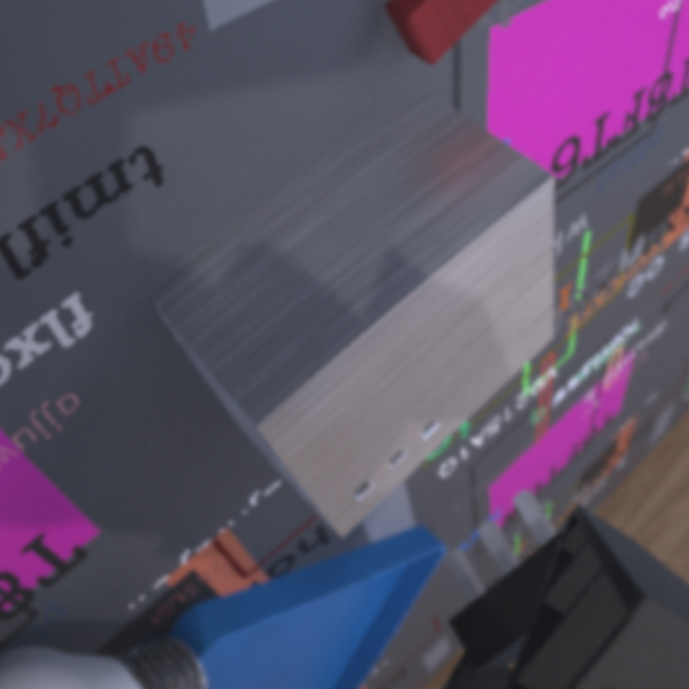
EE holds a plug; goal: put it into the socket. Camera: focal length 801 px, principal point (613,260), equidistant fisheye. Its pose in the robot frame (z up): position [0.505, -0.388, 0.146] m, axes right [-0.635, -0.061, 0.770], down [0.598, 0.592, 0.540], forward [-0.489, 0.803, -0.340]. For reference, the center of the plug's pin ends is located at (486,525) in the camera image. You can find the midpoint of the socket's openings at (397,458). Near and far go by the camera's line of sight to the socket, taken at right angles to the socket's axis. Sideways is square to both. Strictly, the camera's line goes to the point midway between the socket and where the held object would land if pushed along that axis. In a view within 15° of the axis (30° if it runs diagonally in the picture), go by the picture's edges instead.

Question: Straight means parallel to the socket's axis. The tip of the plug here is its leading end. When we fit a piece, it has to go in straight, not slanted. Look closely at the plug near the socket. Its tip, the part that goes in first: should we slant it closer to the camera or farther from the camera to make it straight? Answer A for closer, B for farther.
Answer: A
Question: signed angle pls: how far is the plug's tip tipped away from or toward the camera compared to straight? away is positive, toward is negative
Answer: +7.0°
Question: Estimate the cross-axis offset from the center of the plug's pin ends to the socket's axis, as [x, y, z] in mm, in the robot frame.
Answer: [1.4, 6.2, 0.0]
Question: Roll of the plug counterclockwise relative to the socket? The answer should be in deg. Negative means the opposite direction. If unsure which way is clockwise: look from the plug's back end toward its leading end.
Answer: 31.7
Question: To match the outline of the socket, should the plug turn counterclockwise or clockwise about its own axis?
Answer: Clockwise
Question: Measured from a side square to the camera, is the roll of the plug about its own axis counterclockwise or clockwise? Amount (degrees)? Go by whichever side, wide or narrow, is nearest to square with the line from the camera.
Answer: 27.3 degrees counterclockwise
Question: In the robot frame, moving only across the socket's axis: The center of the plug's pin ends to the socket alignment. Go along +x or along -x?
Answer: +x
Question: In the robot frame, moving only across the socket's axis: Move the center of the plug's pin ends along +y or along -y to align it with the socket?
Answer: +y
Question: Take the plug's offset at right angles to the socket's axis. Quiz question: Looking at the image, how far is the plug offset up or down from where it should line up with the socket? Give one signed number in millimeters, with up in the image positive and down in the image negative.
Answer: +2 mm
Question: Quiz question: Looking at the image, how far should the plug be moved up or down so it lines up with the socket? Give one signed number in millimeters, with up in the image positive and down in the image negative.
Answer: -2 mm
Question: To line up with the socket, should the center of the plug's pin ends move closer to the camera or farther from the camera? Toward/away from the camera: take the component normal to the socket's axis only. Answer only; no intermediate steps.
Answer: Farther
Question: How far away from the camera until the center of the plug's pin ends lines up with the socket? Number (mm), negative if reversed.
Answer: 6
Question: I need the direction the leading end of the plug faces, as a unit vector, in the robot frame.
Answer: [-0.31, 0.07, -0.95]
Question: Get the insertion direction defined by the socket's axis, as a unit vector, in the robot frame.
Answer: [0.00, 0.00, -1.00]
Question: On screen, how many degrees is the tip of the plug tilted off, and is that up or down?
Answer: 17.1°, up
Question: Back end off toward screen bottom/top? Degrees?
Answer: Toward screen bottom, 17.1°
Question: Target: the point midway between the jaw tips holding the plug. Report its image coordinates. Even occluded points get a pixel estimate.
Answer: (544,602)
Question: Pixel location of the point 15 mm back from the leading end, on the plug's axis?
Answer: (517,577)
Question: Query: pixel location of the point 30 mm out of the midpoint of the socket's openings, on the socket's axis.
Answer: (482,535)
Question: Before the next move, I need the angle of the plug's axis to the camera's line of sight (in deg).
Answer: 68.7
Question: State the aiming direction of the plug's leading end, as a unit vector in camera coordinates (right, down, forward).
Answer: [-0.54, -0.66, 0.53]
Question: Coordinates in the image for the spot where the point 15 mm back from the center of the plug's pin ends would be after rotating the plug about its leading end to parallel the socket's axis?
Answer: (533,566)
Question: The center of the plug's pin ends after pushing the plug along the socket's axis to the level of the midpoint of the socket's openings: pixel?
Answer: (397,445)
